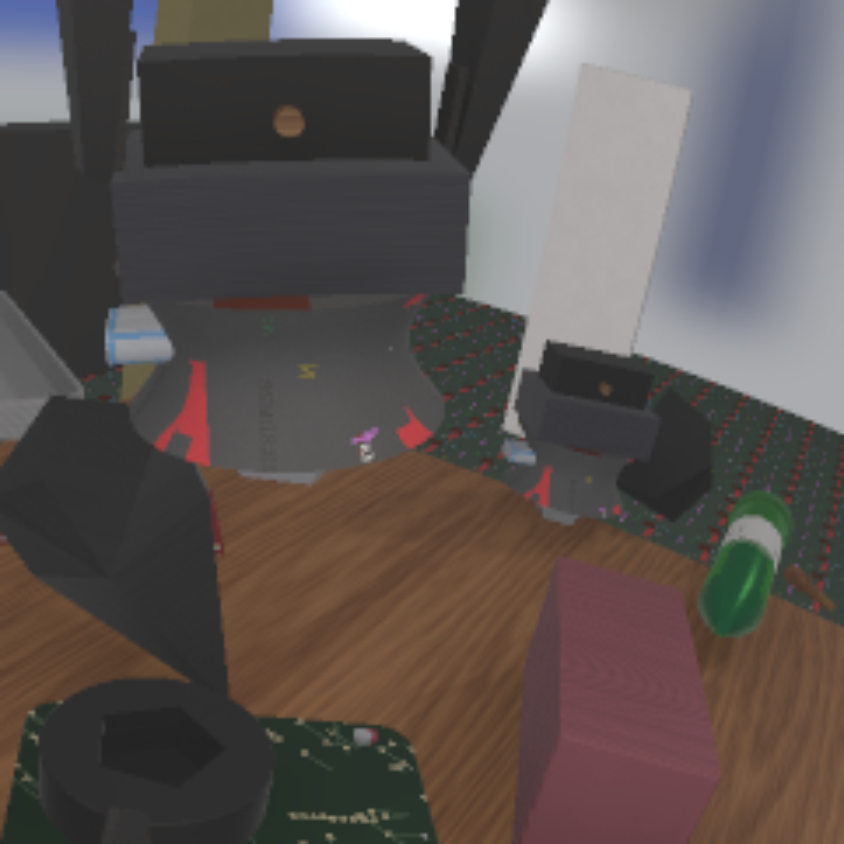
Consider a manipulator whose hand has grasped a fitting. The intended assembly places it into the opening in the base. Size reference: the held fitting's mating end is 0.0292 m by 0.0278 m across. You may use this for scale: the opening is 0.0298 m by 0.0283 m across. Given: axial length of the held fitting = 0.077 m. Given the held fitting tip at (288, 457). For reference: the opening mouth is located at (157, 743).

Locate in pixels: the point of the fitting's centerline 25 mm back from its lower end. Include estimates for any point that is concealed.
(286, 336)
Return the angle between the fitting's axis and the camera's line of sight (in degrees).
61
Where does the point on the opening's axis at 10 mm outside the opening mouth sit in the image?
(160, 707)
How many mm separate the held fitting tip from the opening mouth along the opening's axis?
70.5 mm
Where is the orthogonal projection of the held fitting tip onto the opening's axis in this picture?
(186, 447)
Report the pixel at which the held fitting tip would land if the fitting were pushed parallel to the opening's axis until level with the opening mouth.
(242, 749)
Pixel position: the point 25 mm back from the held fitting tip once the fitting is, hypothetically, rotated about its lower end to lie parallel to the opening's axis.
(307, 332)
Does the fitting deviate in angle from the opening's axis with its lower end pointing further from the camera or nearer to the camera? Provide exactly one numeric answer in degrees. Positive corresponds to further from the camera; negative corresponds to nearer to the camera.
8
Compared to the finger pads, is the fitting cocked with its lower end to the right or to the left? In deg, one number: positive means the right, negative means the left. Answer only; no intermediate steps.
9
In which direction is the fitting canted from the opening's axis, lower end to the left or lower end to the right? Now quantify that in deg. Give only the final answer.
9° right
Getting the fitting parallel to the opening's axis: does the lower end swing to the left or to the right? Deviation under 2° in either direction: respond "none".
left
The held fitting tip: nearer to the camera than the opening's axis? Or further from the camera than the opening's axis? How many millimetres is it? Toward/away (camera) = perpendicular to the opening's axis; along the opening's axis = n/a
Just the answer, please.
1.7 mm further
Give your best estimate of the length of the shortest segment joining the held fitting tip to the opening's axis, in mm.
19.2
